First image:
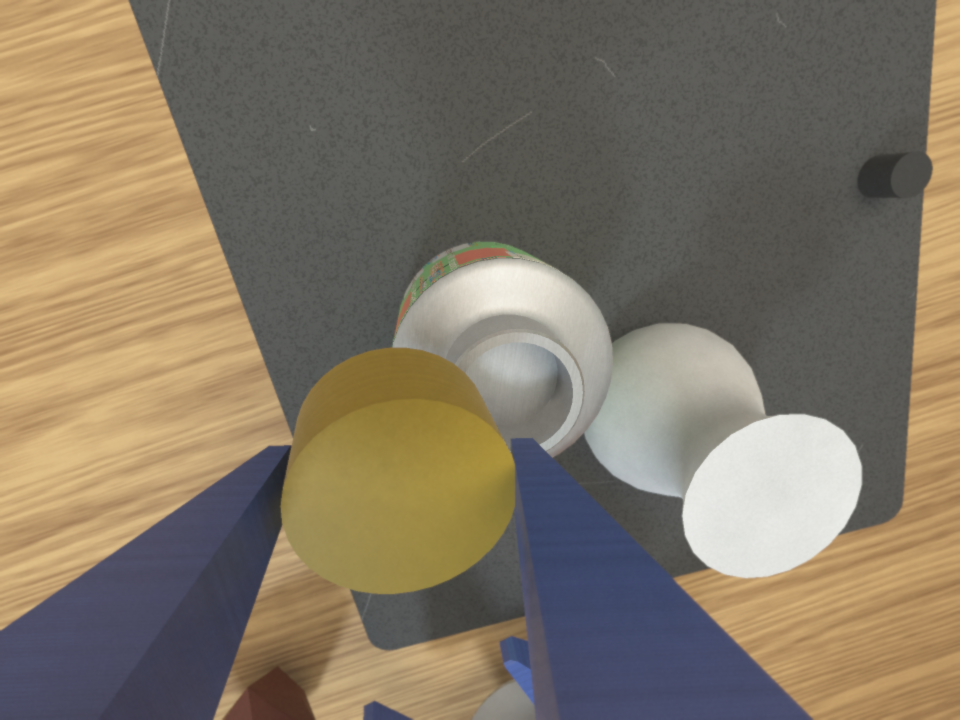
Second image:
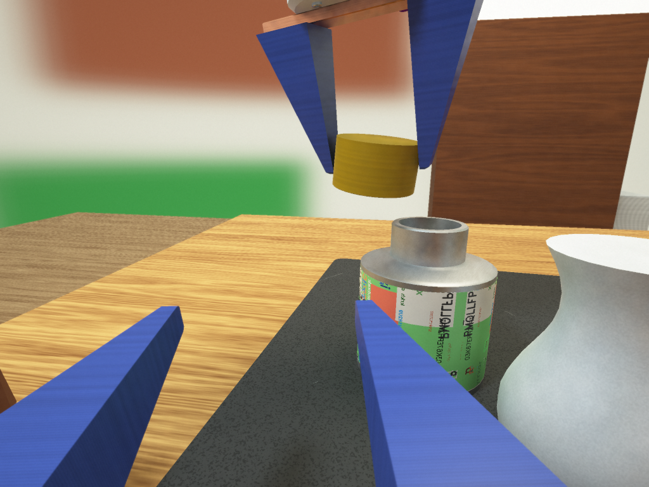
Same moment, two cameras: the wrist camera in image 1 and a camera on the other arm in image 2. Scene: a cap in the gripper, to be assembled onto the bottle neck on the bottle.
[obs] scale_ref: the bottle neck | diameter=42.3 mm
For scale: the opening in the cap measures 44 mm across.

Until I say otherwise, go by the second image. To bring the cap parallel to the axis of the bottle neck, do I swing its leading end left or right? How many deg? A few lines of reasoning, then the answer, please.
Leading end at [372, 187]
20 mm back along its center line: [377, 153]
If it were straight, that would be at [374, 152]
The difference has a component of 3.3 px right
At about 1.74 px/mm, that's 3.3 / 1.74 = 1.9 mm
Its tail end leans asin(1.9 / 20) = 5° that way, so its leading end points left
Answer: Right, 5°
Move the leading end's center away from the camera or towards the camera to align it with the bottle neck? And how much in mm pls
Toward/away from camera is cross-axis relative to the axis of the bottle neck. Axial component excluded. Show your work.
The second image: leading end at [372, 187], bottle neck at [429, 223]
The first image: leading end at [395, 435], bottle neck at [515, 398]
Let g be the gap along the axis, d the offset away from the second image's camera, and s the offset to the right in the second image
s ≈ -33.6 mm
In the second image it looks 19.2 mm out along the axis: 0.98 g + 0.19 d + 0.01 s = 19.2
In the first image it looks -4.3 mm out along the axis: 0.41 g - 0.9 d + 0.14 s = -4.3
Solving: g = 18.4 mm, d = 7.9 mm
Answer: Towards, 7.9 mm
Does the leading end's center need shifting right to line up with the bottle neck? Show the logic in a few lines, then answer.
Leading end at [372, 187], bottle neck at [429, 223]
Gap along the axis ≈ 18.6 mm
Pushed straight on, it lands at [371, 217]
Its miss has a component of 58.1 px left
Scale that way ≈ 1.73 px/mm
Offset = 58.1 / 1.73 = 33.6 mm
Answer: Yes
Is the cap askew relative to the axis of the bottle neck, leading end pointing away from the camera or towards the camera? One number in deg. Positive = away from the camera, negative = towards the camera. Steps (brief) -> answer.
If it were straight, the cap would be seen about 84° from end-on
It's seen about 77° from end-on
Its tail end leans 84 - 77 = 7° towards the camera, so its leading end points away from the camera
Answer: +7
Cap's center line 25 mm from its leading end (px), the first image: [404, 495]
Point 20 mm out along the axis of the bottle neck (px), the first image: [529, 427]
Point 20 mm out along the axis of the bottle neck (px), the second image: [432, 187]
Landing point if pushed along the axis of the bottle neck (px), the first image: [398, 406]
